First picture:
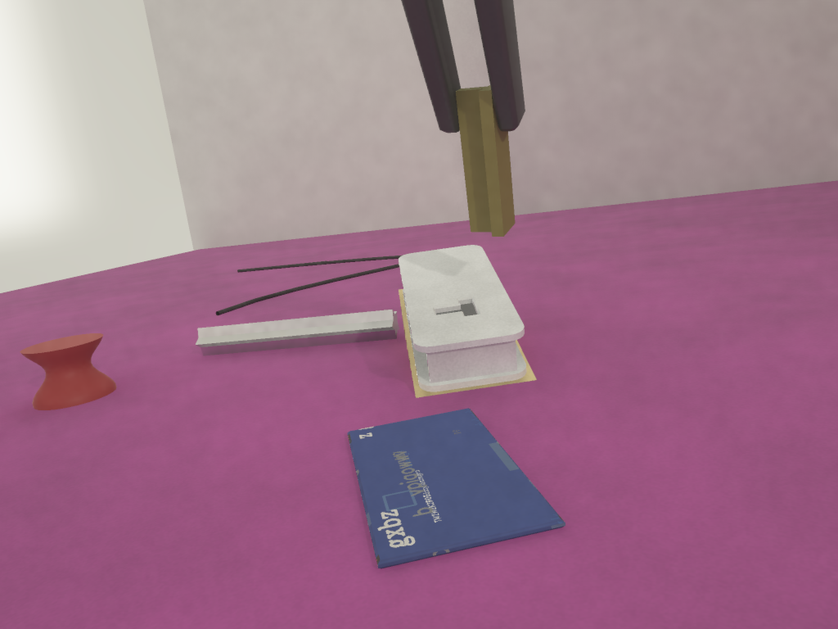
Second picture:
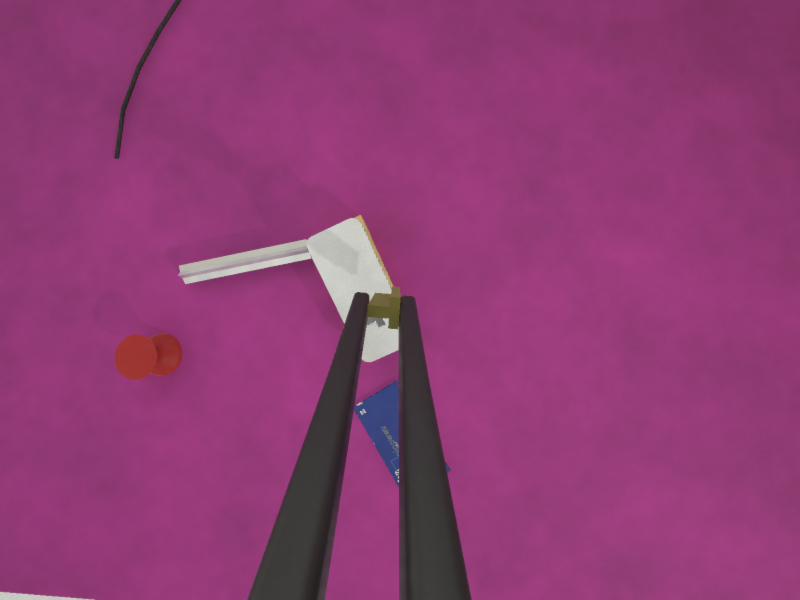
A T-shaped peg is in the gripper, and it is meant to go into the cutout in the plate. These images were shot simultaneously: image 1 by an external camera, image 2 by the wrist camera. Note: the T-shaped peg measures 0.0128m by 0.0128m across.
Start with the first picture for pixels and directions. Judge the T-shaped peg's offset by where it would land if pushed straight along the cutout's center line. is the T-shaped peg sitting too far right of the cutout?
yes
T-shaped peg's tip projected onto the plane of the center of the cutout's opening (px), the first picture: [495, 289]
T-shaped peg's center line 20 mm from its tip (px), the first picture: [485, 170]

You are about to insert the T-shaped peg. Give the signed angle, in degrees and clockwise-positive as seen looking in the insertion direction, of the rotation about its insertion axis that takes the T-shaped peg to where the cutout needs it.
-29°

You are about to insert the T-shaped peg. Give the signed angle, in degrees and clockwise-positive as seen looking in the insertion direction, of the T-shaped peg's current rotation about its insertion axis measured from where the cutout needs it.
+29°

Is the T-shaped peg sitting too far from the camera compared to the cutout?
Yes

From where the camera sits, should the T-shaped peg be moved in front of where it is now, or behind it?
in front
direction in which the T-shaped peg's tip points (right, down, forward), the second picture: [0.00, -0.16, 0.99]
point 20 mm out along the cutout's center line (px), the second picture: [368, 325]
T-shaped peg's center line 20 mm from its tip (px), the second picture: [385, 303]
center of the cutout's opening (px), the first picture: [455, 307]
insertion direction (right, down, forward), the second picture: [-0.02, -0.15, 0.99]
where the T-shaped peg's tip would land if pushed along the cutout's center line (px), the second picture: [387, 293]
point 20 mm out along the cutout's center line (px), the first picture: [449, 251]
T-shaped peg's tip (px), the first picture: [491, 229]
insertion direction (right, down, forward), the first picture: [0.11, 0.90, 0.42]
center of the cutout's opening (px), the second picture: [370, 319]
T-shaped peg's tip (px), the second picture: [386, 298]
